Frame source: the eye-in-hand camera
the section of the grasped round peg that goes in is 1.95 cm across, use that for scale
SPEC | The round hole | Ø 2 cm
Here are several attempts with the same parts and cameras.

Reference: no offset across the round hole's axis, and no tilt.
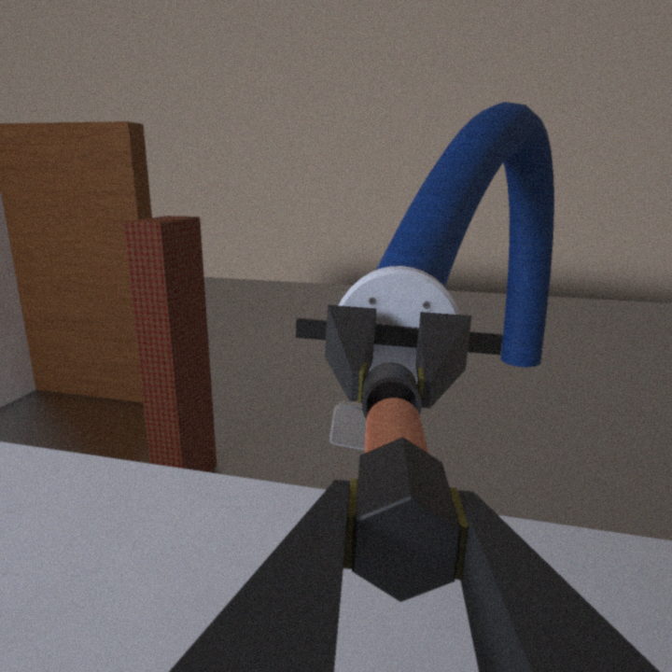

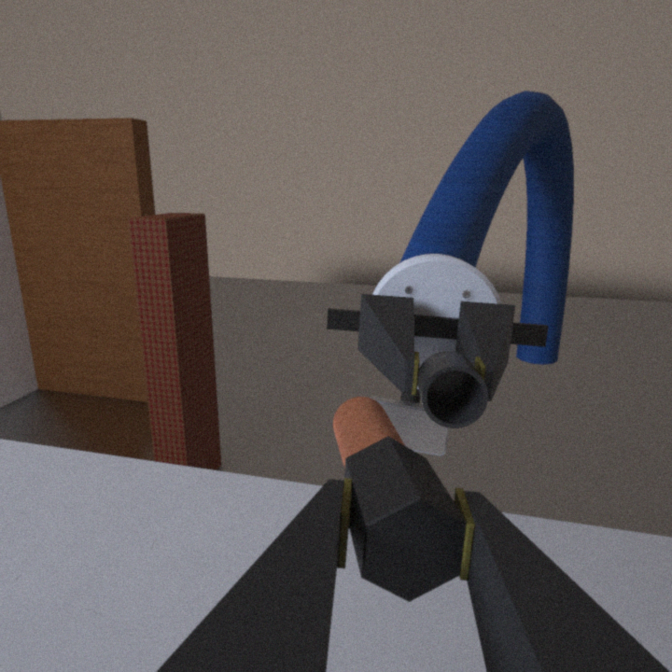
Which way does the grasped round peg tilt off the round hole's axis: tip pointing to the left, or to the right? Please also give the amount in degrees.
left, 11 degrees
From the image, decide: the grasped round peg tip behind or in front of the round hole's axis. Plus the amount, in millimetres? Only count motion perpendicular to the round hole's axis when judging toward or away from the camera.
behind, 1.8 mm
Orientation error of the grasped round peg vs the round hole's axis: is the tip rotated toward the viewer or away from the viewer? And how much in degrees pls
toward, 3 degrees
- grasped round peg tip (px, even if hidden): (359, 420)
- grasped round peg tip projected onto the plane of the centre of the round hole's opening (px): (359, 417)

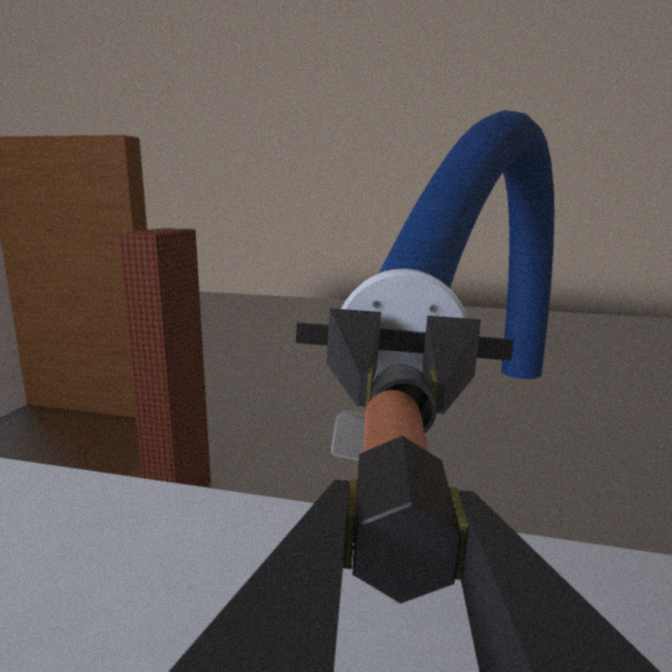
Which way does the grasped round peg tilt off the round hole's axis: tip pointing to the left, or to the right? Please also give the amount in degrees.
right, 1 degree
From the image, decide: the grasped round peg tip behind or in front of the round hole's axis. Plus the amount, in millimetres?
behind, 0.2 mm
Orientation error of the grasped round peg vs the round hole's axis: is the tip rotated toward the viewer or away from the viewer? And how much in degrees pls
toward, 5 degrees
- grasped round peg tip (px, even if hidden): (392, 413)
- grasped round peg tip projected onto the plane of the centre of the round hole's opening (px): (392, 412)

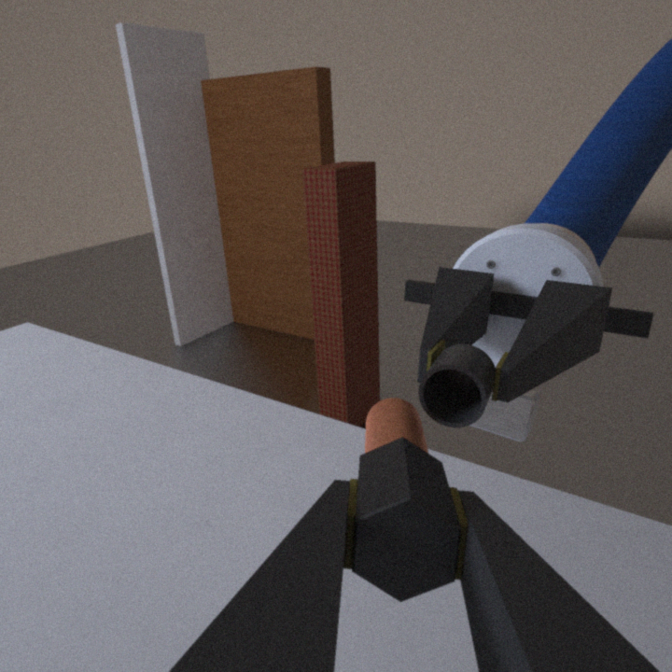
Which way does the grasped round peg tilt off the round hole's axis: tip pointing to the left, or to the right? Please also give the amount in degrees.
left, 20 degrees
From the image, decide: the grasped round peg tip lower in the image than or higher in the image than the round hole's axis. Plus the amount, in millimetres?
lower, 12.5 mm
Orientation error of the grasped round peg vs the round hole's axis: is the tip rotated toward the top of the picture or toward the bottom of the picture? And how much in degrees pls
down, 6 degrees
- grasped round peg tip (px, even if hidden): (393, 421)
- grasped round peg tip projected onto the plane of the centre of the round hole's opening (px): (395, 418)

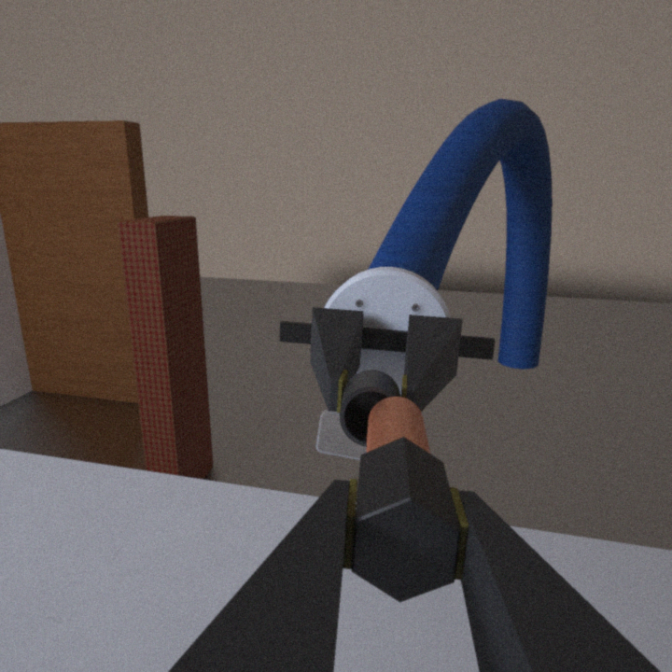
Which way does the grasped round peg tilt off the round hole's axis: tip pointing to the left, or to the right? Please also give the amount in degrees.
right, 1 degree
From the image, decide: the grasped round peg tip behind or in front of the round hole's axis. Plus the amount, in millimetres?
behind, 0.6 mm
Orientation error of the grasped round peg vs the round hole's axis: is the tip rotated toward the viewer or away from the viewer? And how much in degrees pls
toward, 1 degree
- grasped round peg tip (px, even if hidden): (395, 420)
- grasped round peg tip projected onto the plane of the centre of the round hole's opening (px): (395, 418)

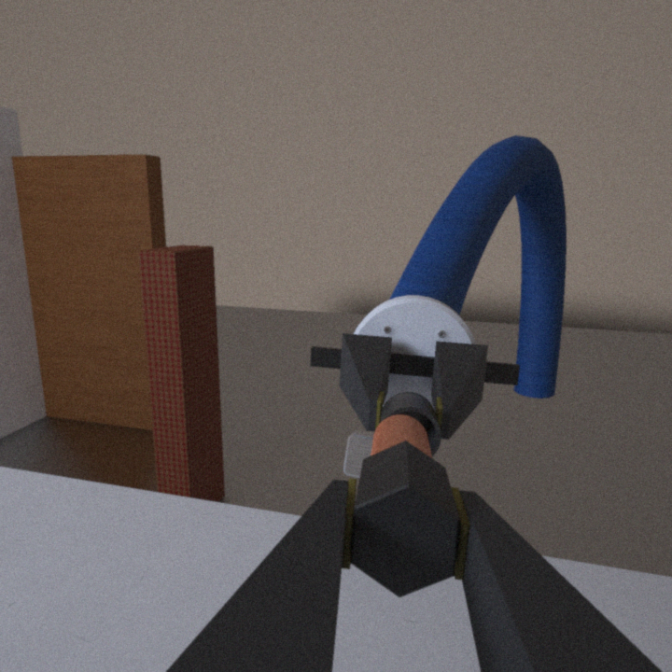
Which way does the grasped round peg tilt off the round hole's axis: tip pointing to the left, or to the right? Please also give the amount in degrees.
right, 1 degree
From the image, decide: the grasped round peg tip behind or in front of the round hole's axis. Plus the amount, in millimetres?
in front, 3.5 mm
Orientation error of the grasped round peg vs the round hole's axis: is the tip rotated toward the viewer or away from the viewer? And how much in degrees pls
away, 4 degrees
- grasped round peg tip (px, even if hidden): (400, 439)
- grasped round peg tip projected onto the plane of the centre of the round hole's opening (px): (399, 428)

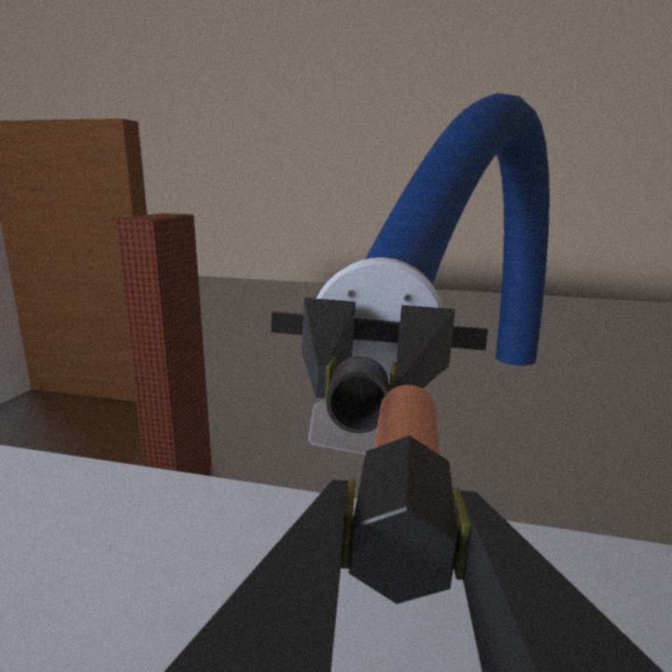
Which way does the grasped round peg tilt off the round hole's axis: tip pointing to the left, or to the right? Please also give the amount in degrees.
right, 5 degrees
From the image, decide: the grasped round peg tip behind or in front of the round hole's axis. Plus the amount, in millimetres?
behind, 2.2 mm
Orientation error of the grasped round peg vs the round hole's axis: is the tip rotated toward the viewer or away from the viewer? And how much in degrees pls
toward, 5 degrees
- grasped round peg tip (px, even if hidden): (408, 408)
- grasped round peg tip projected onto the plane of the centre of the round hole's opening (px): (408, 407)
